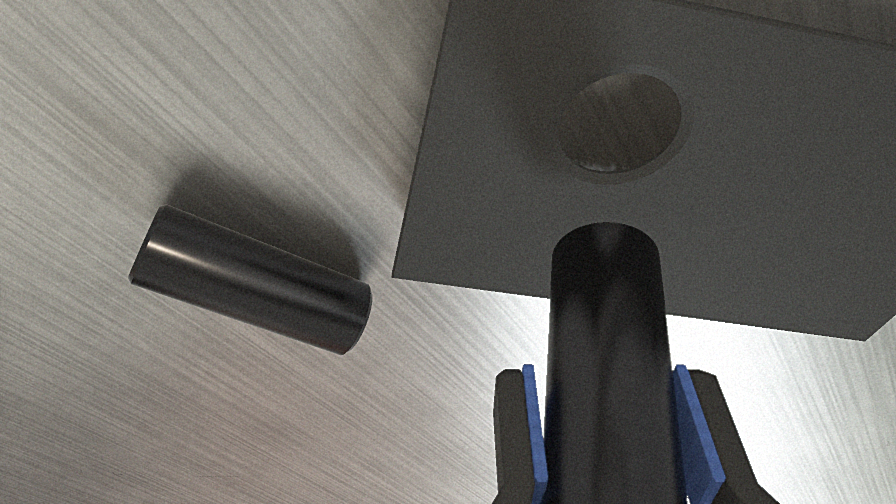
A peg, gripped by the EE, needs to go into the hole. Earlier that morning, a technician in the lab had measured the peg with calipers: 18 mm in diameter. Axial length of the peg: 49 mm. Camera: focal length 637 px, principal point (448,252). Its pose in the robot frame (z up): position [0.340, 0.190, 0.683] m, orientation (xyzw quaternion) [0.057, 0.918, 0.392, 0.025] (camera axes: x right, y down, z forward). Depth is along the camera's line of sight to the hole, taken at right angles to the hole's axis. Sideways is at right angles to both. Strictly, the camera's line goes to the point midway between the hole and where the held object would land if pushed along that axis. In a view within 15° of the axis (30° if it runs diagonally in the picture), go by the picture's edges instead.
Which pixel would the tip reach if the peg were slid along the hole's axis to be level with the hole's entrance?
(594,213)

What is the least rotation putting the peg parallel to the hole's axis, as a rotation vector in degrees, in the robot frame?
[-1, -8, 0]

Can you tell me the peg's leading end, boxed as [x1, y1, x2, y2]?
[557, 222, 653, 287]

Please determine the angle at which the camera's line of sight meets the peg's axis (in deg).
46 degrees

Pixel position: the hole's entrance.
(620,129)

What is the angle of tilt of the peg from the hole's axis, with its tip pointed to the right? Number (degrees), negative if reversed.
+8

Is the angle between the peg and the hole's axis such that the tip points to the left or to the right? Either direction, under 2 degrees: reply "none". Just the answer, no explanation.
Right

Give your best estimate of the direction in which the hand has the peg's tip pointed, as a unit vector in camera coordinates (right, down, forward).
[0.15, -0.71, 0.69]

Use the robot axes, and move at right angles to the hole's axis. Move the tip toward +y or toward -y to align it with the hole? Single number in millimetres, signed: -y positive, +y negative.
+18.3

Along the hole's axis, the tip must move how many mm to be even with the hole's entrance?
11.0 mm

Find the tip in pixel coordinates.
(604,256)

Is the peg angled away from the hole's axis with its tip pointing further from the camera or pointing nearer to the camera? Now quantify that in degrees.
Further, 3 degrees

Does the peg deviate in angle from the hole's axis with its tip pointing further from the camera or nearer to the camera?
Further

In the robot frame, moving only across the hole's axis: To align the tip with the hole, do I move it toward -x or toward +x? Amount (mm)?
-x, 3.4 mm

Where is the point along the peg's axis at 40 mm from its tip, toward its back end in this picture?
(611,477)

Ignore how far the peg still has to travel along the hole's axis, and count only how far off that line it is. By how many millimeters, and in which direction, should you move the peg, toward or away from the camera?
16.9 mm toward the camera

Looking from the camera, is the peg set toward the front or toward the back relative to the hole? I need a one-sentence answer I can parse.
It is set toward the back.
